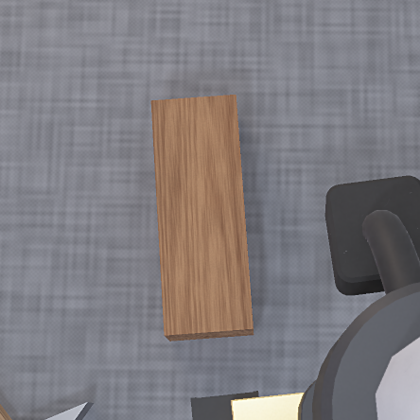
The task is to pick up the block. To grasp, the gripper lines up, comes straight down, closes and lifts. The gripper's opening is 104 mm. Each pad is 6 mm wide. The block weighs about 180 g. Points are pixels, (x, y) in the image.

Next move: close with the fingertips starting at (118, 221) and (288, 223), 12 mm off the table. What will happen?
It's held firmly, and lifts cleanly.
